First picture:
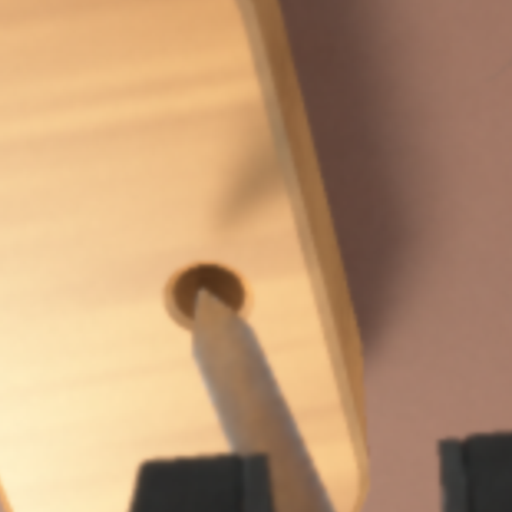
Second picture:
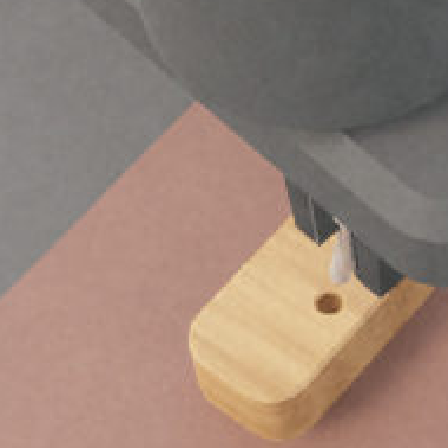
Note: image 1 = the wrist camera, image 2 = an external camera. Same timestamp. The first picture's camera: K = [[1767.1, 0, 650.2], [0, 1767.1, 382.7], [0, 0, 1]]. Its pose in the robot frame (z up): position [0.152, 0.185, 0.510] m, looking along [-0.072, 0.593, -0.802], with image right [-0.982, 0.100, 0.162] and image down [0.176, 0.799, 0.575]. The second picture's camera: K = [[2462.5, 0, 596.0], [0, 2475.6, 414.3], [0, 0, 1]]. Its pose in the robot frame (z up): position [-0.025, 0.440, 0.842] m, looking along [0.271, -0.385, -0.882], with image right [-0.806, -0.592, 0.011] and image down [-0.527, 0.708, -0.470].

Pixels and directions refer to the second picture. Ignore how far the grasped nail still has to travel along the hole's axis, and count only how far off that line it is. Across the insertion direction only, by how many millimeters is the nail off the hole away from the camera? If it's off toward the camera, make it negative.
+1.6 mm
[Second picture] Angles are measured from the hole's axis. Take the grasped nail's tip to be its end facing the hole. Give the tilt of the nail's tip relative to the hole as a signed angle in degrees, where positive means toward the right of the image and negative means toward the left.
-8°
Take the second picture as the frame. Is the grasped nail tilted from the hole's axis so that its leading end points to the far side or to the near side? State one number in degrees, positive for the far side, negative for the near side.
12
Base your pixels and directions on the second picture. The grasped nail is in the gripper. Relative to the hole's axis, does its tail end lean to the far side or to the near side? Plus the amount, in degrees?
12 degrees to the near side
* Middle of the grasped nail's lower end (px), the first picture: (202, 293)
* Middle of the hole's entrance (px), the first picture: (208, 299)
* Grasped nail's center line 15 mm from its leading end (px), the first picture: (251, 408)
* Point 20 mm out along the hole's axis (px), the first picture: (197, 459)
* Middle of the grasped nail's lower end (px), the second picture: (338, 284)
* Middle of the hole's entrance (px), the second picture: (329, 301)
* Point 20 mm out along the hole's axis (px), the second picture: (321, 251)
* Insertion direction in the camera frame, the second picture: [-0.01, 0.47, 0.88]
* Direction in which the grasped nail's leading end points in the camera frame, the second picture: [-0.18, 0.29, 0.94]
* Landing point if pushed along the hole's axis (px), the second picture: (339, 293)
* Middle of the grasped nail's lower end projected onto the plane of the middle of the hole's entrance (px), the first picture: (204, 267)
